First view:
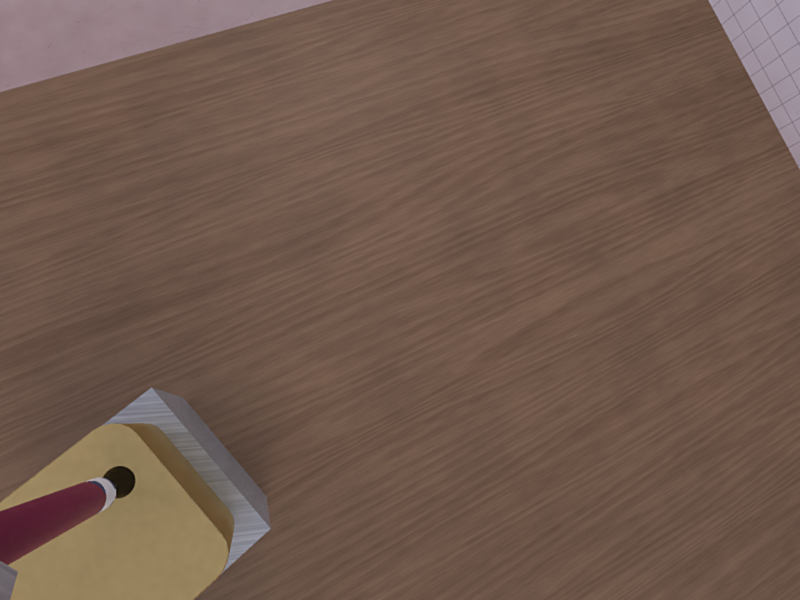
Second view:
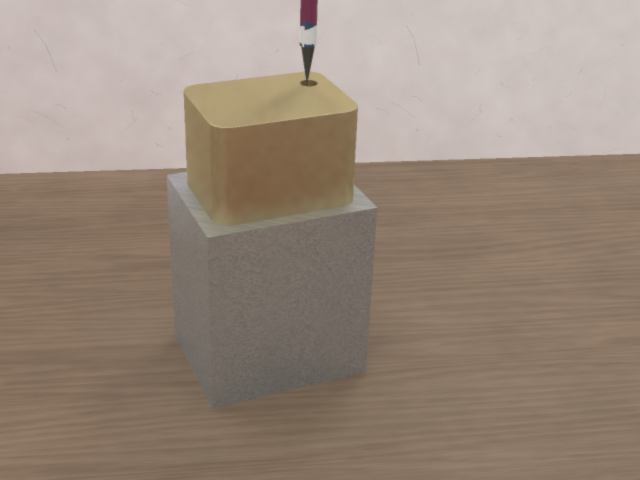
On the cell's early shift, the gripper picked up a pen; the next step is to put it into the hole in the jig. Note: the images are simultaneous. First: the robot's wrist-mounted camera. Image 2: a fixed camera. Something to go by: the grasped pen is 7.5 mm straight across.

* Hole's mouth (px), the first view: (118, 482)
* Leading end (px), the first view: (115, 486)
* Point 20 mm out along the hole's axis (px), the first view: (99, 490)
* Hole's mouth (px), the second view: (308, 83)
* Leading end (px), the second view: (307, 81)
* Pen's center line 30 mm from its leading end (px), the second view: (308, 15)
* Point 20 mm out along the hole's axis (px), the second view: (309, 40)
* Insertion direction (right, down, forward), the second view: [-0.03, 0.87, 0.50]
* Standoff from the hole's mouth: 1 mm
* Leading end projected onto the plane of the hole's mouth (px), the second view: (306, 83)
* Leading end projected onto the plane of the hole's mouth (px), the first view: (116, 486)
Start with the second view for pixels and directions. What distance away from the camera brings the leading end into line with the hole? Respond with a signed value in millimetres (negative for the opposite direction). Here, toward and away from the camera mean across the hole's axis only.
1
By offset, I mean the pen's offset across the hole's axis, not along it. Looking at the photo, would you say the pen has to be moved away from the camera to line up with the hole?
Yes
